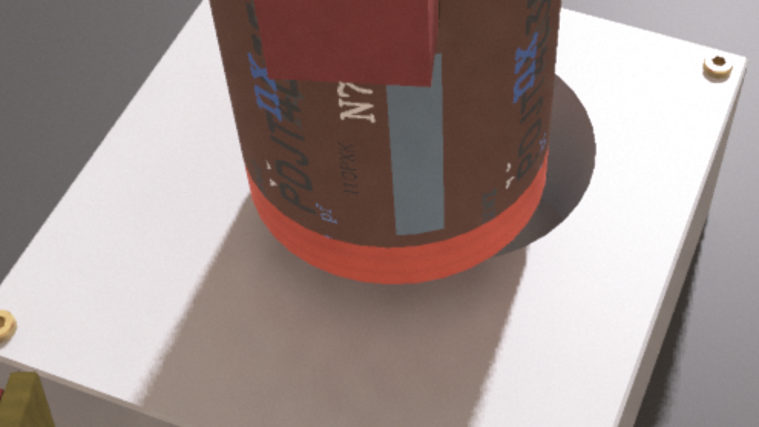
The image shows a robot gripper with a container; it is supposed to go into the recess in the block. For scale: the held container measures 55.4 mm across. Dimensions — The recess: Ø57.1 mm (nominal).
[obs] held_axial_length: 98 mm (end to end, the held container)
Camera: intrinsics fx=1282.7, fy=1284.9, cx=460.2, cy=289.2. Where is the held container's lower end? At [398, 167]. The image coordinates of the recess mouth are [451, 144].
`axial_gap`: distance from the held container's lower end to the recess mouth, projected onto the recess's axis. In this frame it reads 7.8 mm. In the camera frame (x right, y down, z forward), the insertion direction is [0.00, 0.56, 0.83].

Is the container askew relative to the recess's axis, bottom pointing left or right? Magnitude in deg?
0 degrees

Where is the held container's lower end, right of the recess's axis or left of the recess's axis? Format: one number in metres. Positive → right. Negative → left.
-0.010

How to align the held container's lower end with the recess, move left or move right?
Right

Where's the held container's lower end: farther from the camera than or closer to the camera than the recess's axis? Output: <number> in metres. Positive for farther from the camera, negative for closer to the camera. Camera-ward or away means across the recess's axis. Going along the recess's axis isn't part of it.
-0.012

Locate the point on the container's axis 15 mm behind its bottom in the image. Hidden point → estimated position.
[394, 113]

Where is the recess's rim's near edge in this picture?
[457, 261]

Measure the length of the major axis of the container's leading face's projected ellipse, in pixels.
274

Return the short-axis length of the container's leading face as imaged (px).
212

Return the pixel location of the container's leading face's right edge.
[534, 163]

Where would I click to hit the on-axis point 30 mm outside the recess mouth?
[451, 33]

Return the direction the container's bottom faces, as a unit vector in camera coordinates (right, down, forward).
[0.00, 0.56, 0.83]

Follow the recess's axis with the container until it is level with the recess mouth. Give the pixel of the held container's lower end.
[399, 193]

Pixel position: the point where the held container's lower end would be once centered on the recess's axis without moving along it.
[451, 117]
